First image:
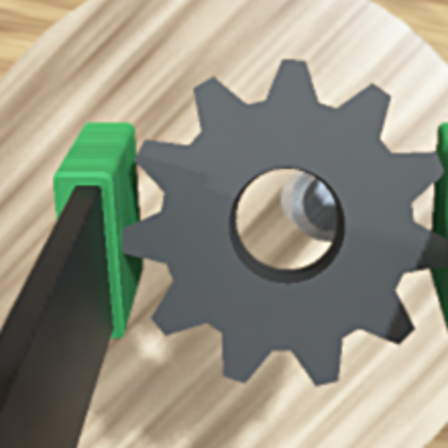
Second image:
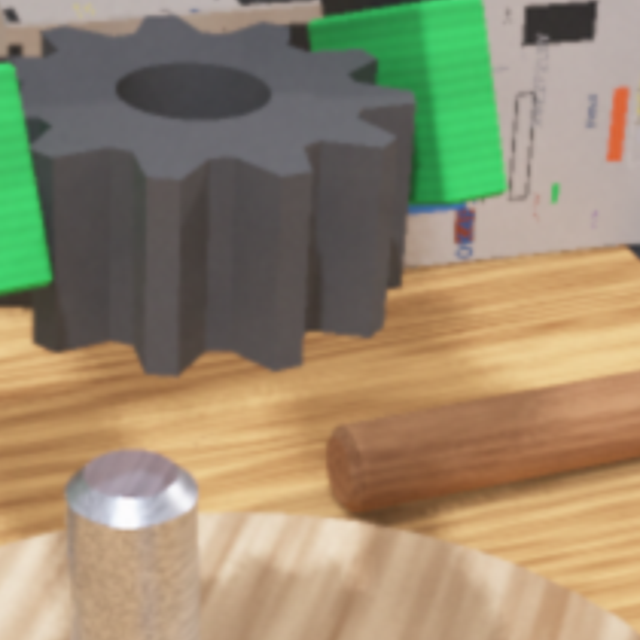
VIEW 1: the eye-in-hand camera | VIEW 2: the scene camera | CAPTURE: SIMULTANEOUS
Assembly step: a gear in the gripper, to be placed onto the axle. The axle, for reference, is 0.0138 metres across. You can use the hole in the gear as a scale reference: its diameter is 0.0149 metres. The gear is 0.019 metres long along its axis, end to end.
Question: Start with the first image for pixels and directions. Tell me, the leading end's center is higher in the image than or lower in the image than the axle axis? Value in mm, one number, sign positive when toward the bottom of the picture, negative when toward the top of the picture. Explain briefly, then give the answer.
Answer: Leading end at (286, 219), axle at (331, 202)
Gap along the axis ≈ 19.6 mm
Pushed straight on, it lands at (282, 215)
Its miss has a component of 12.6 px toward the bottom of the picture
Scale that way ≈ 5.92 px/mm
Offset = 12.6 / 5.92 = 2.1 mm
Final answer: 2.1

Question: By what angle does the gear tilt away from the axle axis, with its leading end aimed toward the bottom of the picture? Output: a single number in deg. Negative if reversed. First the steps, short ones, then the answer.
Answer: Leading end at (286, 219)
10 mm back along its center line: (287, 222)
If it were straight, that would be at (289, 221)
The difference has a component of 0.7 px toward the bottom of the picture
At about 7.28 px/mm, that's 0.7 / 7.28 = 0.1 mm
Its tail end leans asin(0.1 / 10) = 1° that way, so its leading end points toward the top of the picture
Final answer: -1

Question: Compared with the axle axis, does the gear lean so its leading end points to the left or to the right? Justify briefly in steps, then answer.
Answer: Leading end at (286, 219)
10 mm back along its center line: (287, 222)
If it were straight, that would be at (289, 221)
The difference has a component of 2.5 px to the left
At about 7.3 px/mm, that's 2.5 / 7.3 = 0.3 mm
Its tail end leans asin(0.3 / 10) = 2° that way, so its leading end points to the right
Final answer: Right

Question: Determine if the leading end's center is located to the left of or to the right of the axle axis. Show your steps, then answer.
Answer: Leading end at (286, 219), axle at (331, 202)
Gap along the axis ≈ 19.6 mm
Pushed straight on, it lands at (282, 215)
Its miss has a component of 48.5 px to the left
Scale that way ≈ 5.92 px/mm
Offset = 48.5 / 5.92 = 8.2 mm
Final answer: Left

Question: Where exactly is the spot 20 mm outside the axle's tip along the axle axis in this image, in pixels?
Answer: (342, 204)

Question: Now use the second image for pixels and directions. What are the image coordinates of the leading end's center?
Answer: (190, 277)

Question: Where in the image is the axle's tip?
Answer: (131, 473)

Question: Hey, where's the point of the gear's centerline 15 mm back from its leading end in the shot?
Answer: (192, 135)

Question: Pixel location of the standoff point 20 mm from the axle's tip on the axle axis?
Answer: (126, 299)

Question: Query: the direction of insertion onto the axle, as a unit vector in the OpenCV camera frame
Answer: [-0.04, 0.81, 0.58]

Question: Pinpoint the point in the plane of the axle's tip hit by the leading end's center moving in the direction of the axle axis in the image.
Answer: (192, 445)

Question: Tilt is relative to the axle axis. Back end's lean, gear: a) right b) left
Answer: a
